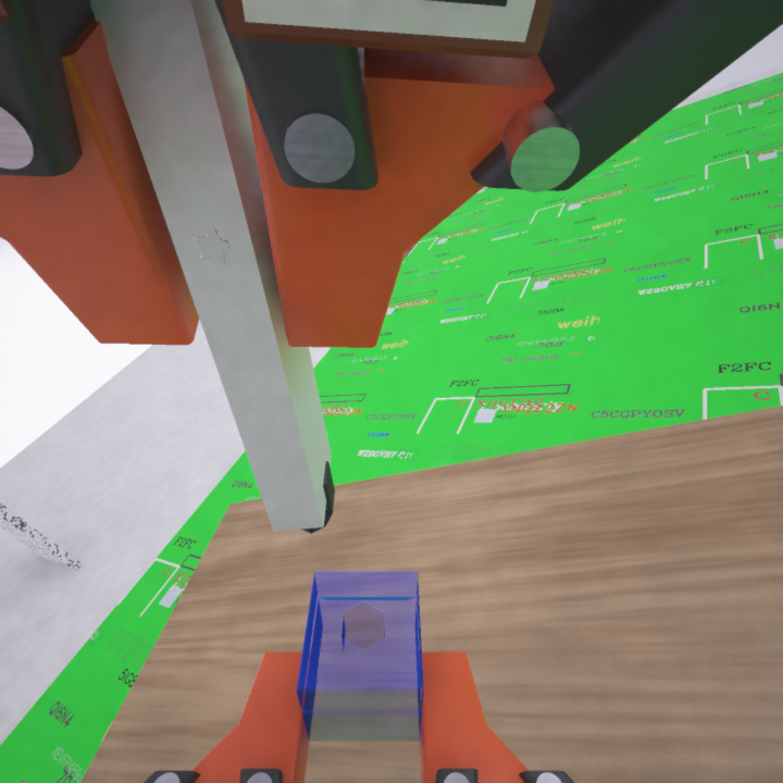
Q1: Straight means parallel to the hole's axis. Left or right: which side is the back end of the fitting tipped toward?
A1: Left
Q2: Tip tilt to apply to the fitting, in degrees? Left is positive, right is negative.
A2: +5°
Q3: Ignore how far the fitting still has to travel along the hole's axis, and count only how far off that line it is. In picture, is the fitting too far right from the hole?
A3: No
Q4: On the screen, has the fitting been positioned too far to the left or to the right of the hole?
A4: It has been positioned too far to the left.
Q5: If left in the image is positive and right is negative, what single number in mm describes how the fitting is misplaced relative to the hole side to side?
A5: +7 mm
